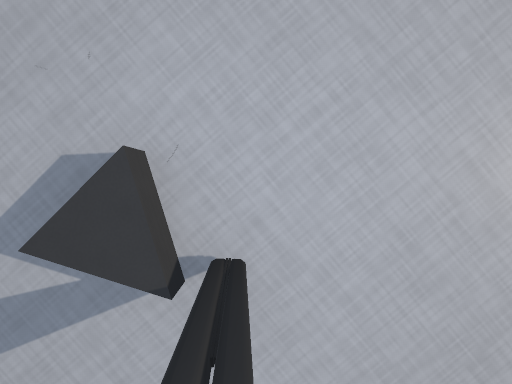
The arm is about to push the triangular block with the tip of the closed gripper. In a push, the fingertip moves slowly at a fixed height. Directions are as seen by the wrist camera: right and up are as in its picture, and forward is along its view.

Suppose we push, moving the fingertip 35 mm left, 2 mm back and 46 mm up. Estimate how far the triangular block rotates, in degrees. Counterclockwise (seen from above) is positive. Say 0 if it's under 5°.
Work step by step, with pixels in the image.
The push goes from (228, 262) to (134, 140).
In the image, it goes mostly up.
The center of mass is at (117, 228). Projected to the push's height, it's at (121, 226).
The push's line passes right of the center of mass.
Pushing up, right of the center of mass, turns it counterclockwise.
Answer: 15
